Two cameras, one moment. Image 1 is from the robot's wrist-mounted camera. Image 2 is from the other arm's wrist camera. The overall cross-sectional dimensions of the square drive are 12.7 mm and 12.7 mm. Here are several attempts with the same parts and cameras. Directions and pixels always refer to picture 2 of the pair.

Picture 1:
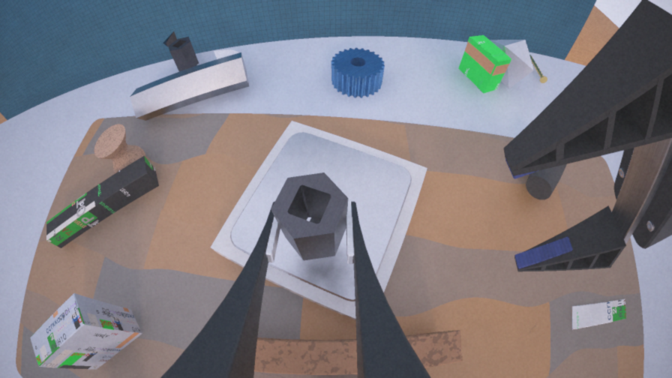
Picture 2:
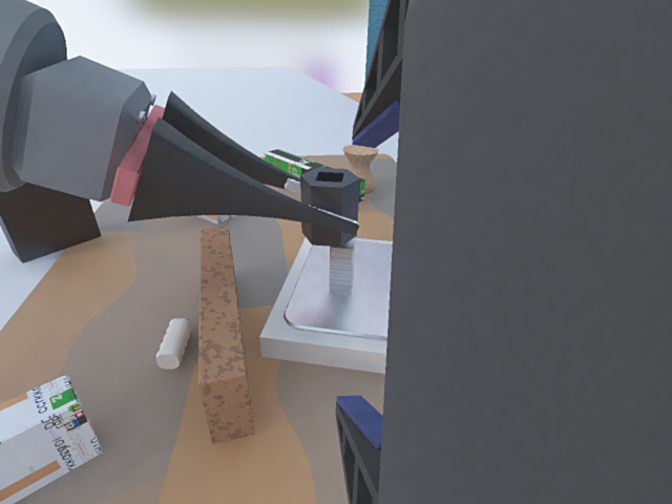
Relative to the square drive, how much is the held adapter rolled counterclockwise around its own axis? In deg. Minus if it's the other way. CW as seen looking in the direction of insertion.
3
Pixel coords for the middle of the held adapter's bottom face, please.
(329, 234)
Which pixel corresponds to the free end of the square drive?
(343, 242)
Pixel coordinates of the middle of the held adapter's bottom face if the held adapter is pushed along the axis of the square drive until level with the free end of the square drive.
(329, 241)

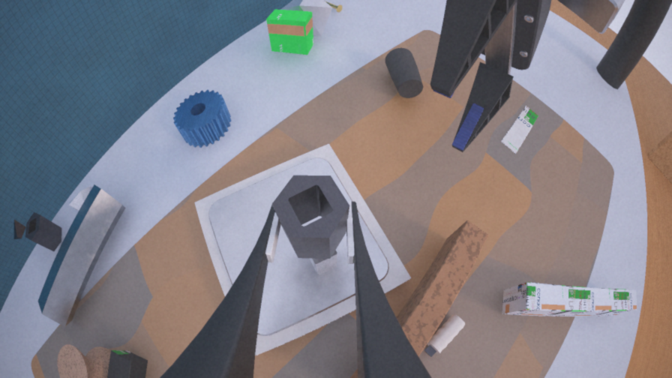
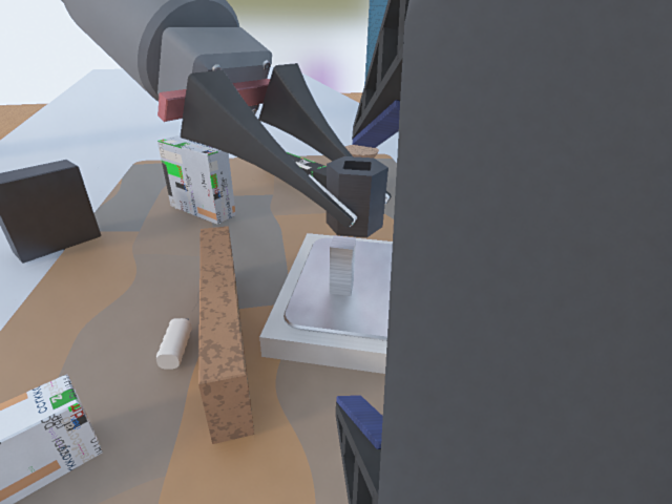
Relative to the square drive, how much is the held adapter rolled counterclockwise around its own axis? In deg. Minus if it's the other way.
2
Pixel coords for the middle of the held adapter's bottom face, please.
(354, 225)
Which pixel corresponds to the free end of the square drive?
(343, 242)
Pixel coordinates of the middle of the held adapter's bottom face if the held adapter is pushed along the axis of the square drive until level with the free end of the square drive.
(353, 243)

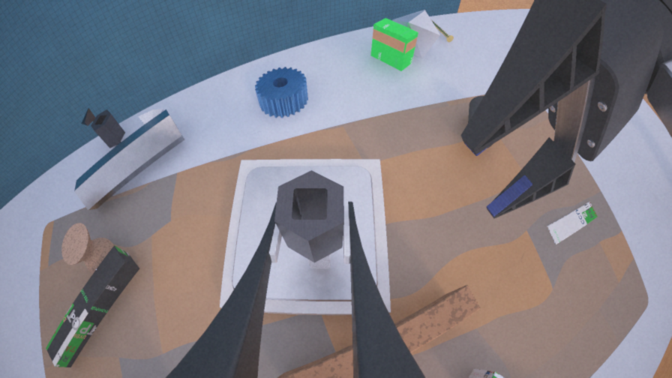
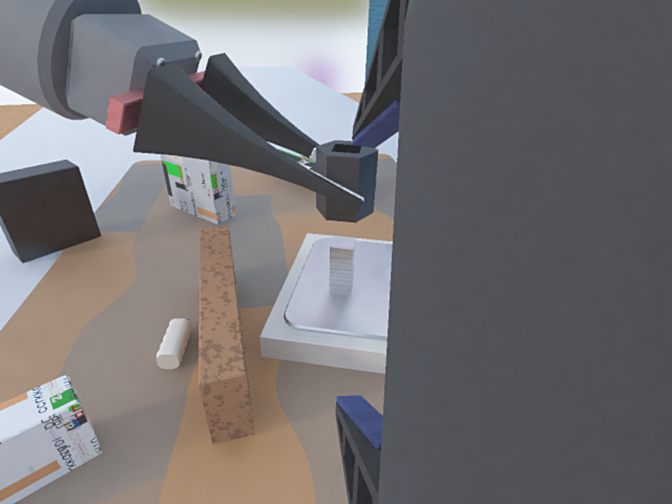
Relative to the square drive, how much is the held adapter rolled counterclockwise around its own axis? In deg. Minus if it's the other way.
0
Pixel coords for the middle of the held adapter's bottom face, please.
(344, 210)
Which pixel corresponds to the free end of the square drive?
(343, 242)
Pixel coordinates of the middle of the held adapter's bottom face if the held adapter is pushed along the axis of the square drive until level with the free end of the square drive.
(343, 242)

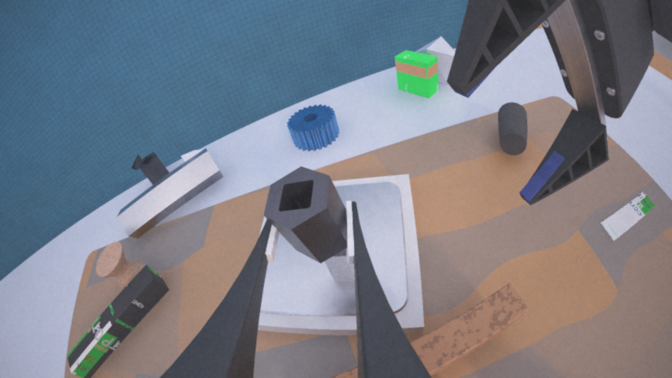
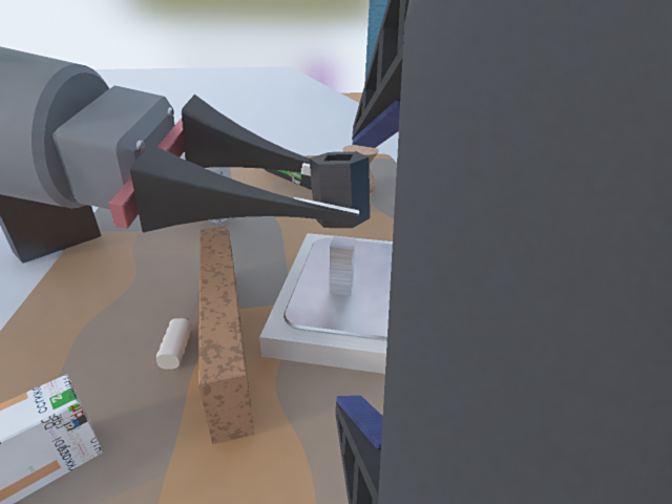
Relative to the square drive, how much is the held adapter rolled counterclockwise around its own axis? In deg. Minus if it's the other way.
0
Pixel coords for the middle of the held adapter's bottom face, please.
(341, 218)
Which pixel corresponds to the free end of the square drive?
(343, 242)
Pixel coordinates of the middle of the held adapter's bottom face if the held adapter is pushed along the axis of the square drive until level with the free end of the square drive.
(341, 239)
